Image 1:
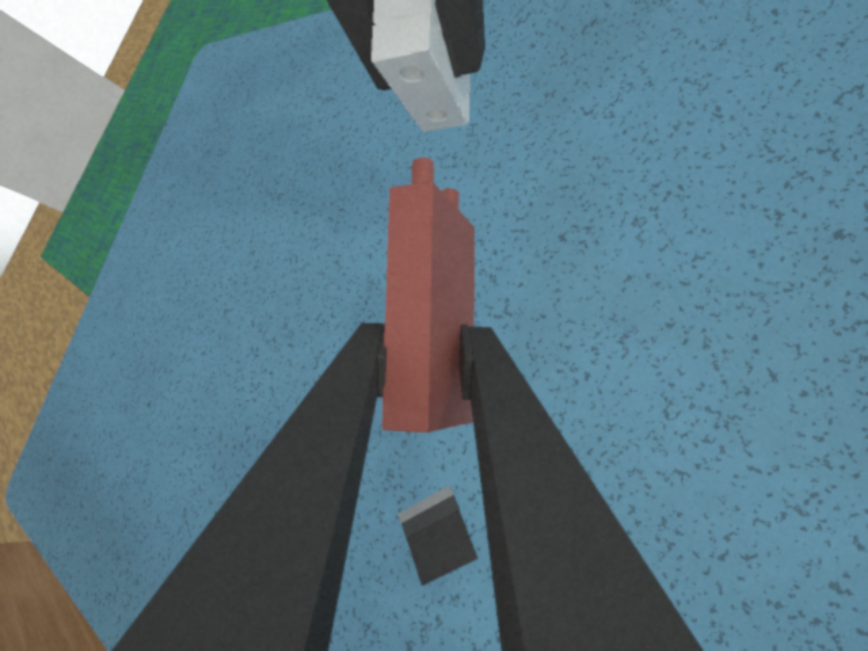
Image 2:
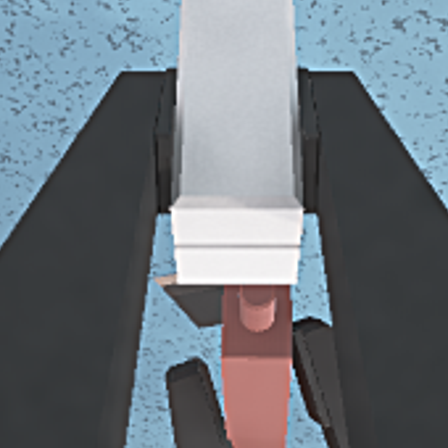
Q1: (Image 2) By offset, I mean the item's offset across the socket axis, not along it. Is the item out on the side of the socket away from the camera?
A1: Yes
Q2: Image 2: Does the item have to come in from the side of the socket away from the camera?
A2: Yes
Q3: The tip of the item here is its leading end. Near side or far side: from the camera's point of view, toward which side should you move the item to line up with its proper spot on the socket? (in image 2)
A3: Near side
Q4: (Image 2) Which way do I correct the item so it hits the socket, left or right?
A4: left
